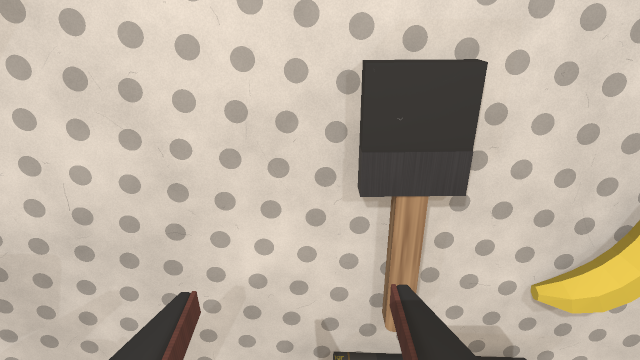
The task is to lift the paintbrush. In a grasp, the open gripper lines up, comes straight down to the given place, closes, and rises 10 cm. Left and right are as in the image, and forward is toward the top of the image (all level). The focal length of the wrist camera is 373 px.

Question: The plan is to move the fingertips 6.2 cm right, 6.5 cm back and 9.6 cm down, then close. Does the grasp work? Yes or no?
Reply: Yes
